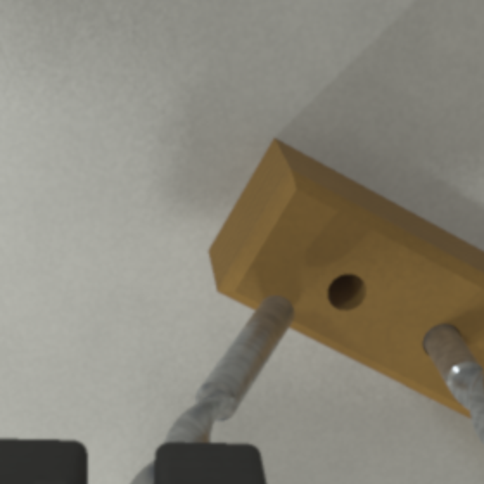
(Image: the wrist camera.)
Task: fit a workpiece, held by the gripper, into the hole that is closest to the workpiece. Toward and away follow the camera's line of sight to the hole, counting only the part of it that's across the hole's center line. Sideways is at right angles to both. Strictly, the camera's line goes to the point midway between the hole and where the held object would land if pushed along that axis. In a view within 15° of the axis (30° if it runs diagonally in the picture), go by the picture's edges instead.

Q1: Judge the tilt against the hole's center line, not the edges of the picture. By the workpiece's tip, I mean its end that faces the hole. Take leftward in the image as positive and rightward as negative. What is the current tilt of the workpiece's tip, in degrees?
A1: -20°

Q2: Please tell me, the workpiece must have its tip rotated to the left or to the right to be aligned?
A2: To the left.

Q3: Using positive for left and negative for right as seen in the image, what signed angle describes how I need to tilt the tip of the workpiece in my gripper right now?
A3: 20°

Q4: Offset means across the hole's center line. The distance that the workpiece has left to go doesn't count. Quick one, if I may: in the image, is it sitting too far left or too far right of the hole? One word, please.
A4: left
